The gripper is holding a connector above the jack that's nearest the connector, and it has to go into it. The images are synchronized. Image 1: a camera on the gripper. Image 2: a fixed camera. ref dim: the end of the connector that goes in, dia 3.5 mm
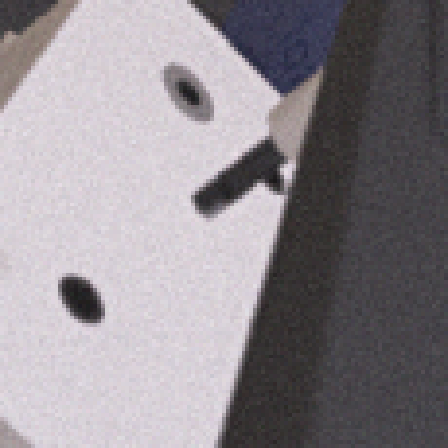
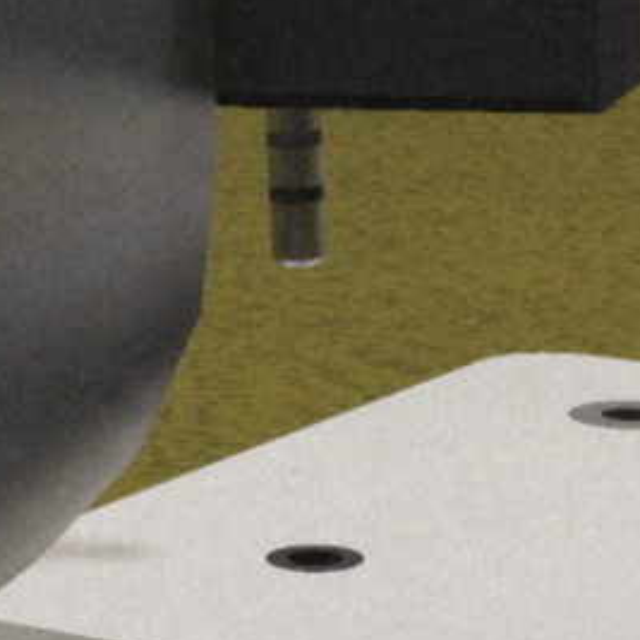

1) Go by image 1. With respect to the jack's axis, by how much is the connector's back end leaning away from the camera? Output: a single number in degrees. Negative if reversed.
-4
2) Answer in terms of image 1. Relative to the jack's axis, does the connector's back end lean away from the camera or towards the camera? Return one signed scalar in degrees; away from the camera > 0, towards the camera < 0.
-4
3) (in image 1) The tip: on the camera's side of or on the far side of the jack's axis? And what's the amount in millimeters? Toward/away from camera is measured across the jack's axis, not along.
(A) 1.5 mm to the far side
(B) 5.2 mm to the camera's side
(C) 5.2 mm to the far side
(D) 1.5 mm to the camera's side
D
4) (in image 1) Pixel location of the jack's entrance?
(81, 299)
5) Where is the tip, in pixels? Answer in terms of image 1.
(201, 207)
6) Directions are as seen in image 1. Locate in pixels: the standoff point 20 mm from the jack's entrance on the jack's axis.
(212, 201)
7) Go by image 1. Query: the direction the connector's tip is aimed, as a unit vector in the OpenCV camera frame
[-0.73, 0.57, 0.38]
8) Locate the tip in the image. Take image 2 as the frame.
(299, 263)
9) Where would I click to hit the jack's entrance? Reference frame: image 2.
(314, 558)
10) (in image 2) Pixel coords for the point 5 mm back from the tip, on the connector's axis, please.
(296, 185)
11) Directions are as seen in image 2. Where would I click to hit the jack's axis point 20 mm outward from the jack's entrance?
(318, 251)
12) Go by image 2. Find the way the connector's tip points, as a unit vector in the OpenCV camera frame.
[0.04, 0.99, 0.14]
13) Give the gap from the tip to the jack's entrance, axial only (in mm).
19.4 mm
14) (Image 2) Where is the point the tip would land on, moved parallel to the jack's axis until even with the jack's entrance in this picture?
(296, 562)
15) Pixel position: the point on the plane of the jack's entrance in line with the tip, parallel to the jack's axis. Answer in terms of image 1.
(74, 303)
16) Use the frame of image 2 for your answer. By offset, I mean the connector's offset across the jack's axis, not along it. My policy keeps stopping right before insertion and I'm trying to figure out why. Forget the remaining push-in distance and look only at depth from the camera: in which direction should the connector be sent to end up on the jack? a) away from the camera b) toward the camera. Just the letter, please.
a
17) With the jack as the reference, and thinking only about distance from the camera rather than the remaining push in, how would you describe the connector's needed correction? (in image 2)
Further from the camera
